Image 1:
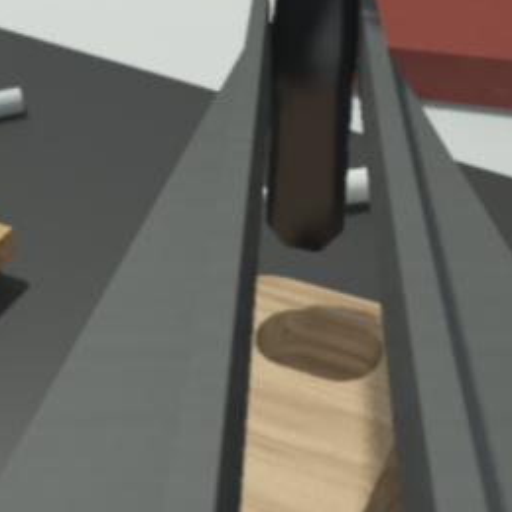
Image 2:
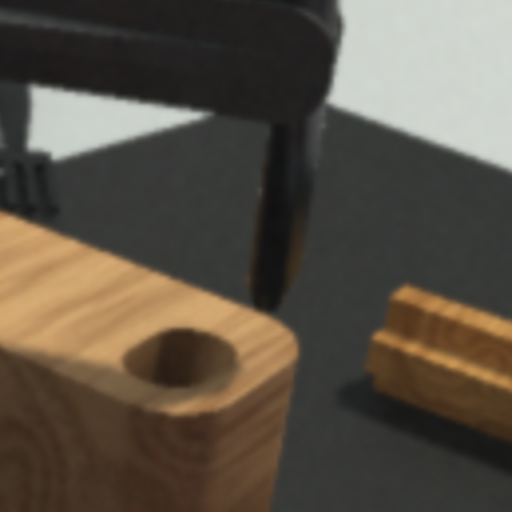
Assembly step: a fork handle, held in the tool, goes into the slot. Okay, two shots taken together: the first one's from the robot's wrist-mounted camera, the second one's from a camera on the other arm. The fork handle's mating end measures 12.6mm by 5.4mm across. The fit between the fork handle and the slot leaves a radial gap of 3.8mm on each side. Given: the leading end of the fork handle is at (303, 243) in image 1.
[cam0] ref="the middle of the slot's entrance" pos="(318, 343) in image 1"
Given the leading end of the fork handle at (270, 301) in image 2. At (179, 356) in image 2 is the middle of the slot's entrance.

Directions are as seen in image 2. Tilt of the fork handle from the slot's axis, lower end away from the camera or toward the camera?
away
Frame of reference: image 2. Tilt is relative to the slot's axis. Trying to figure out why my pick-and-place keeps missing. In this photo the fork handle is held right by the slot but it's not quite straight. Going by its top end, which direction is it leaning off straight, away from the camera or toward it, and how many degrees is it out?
Toward the camera, 3°
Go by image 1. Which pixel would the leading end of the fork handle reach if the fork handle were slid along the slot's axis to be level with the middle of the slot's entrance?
(304, 295)
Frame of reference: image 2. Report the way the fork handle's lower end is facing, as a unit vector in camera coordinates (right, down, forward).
[-0.06, 0.89, 0.44]
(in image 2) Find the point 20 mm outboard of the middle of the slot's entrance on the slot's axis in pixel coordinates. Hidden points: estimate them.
(198, 229)
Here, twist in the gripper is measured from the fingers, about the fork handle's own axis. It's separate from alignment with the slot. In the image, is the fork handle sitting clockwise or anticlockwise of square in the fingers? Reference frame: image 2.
clockwise
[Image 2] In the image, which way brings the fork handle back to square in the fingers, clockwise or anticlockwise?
anticlockwise
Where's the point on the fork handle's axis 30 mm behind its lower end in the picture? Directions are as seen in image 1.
(312, 77)
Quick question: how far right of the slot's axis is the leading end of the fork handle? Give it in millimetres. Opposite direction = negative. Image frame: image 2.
11.4
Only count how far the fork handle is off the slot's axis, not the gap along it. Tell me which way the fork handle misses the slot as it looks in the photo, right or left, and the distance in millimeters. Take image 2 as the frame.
Right, 11.4 millimeters
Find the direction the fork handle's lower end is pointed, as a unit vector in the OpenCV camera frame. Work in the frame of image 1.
[-0.04, 0.90, 0.44]
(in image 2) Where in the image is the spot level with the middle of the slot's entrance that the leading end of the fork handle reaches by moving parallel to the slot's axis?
(259, 365)
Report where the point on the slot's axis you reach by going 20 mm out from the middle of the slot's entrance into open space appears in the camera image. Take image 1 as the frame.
(317, 236)
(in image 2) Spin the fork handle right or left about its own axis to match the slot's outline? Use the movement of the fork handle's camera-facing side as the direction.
left
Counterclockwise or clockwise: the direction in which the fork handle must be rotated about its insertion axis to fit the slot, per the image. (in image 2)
clockwise
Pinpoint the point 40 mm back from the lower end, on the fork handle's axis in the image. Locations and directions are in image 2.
(309, 31)
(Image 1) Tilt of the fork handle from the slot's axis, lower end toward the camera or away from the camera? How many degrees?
away, 1 degree
